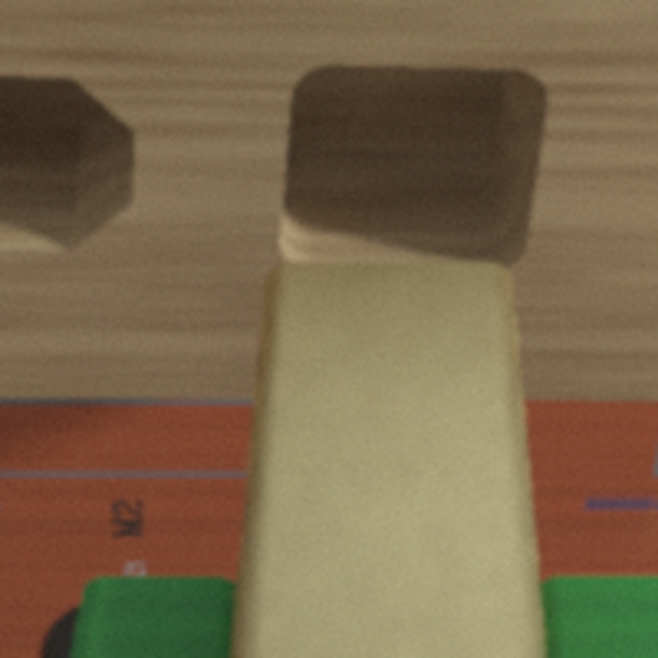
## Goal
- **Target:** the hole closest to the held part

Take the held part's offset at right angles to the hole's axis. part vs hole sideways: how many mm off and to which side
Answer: 3 mm, left

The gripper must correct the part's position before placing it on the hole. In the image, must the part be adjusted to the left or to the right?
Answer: To the right

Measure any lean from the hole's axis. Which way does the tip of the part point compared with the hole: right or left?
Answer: Right

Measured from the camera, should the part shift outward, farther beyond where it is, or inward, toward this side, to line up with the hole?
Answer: Inward

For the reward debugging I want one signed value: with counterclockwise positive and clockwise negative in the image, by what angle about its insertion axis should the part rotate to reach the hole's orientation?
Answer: -4.9°

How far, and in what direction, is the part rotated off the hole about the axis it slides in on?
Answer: 4.9 degrees counterclockwise

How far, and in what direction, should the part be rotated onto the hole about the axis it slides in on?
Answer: 4.9 degrees clockwise

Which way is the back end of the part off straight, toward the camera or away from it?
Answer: Toward the camera, by 1.9°.

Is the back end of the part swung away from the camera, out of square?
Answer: No

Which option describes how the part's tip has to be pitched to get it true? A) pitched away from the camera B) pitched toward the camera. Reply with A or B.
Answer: B
